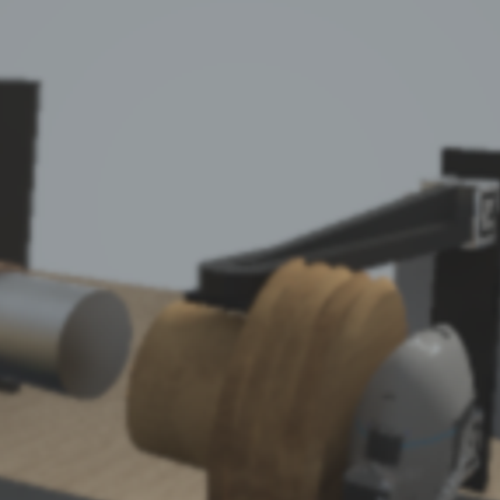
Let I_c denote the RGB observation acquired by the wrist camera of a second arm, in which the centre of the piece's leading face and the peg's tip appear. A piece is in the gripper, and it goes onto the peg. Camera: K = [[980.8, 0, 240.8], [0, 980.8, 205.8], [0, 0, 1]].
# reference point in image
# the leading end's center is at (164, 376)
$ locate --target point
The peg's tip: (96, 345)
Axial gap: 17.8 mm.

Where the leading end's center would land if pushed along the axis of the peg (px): (94, 359)

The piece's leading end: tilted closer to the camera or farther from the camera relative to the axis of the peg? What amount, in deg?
11° closer

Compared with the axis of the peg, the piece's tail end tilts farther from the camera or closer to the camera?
Farther
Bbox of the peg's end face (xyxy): [56, 289, 132, 401]
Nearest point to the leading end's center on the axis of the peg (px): (165, 361)
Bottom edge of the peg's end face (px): (82, 400)
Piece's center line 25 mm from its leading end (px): (283, 408)
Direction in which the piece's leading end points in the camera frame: [-0.91, -0.17, 0.38]

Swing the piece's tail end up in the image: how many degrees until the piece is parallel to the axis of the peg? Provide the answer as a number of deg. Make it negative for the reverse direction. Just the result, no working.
1

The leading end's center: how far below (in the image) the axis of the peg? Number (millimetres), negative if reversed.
3

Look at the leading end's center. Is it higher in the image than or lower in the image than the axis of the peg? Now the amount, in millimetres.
3 mm lower
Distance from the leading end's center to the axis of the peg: 3 mm
